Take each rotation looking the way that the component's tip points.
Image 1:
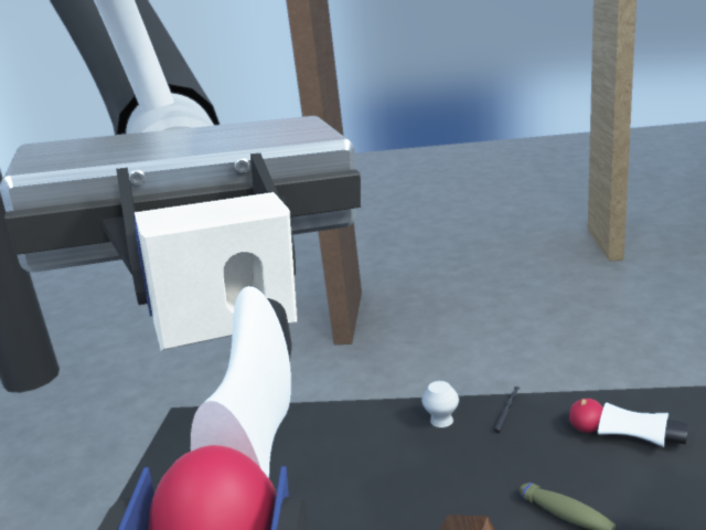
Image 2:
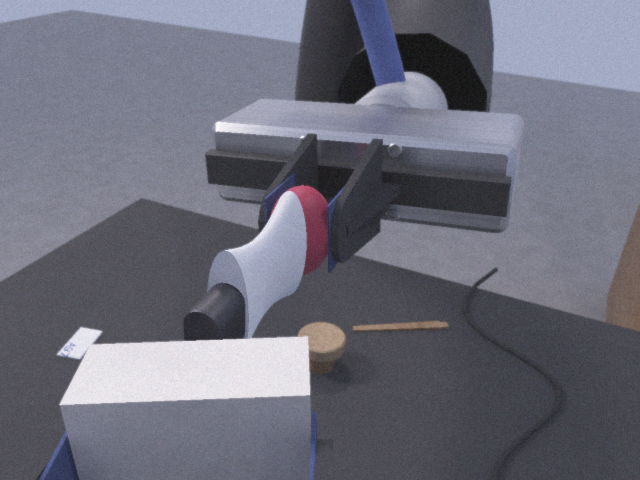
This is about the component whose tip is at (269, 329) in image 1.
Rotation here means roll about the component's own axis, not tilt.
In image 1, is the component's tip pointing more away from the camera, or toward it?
Away

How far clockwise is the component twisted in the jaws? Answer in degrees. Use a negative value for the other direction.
-5

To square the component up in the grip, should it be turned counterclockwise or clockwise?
Clockwise
